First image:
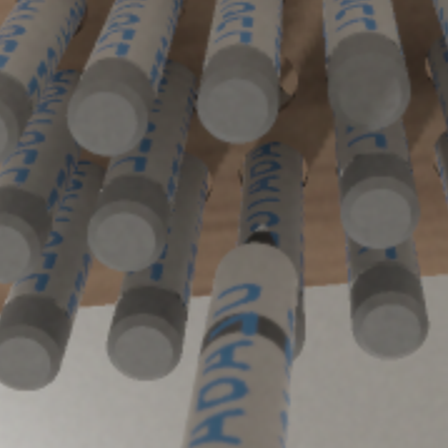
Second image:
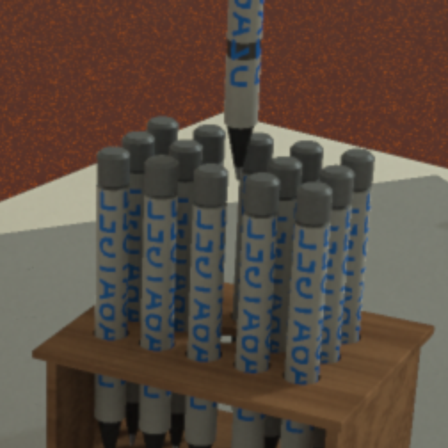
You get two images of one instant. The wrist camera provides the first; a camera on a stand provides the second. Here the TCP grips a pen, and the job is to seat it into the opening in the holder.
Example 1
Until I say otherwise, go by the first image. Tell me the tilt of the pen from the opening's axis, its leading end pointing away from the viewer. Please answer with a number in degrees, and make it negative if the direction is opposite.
3
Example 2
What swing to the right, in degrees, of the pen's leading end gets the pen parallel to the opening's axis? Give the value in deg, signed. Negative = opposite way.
-2
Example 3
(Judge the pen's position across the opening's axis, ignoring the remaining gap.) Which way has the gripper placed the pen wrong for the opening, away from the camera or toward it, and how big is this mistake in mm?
Away from the camera, 3.6 mm.
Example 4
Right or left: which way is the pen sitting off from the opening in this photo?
right
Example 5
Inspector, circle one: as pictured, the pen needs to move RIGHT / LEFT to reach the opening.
Left
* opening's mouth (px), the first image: (262, 82)
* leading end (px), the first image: (263, 228)
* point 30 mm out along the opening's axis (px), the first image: (257, 163)
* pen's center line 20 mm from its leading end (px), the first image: (253, 300)
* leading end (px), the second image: (238, 180)
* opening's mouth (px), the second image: (226, 334)
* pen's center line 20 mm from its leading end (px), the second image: (241, 102)
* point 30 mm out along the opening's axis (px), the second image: (231, 224)
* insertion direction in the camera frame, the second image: [0.02, 0.86, 0.51]
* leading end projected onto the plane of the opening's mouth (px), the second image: (230, 328)
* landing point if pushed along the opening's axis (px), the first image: (269, 108)
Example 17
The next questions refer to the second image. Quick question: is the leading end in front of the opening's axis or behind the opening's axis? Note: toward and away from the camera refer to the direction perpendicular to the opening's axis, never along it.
behind
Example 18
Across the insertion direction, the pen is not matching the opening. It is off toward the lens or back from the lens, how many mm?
Back from the lens, 3.6 mm.
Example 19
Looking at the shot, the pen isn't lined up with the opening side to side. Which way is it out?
Right
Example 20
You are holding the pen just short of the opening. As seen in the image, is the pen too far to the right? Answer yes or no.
Yes
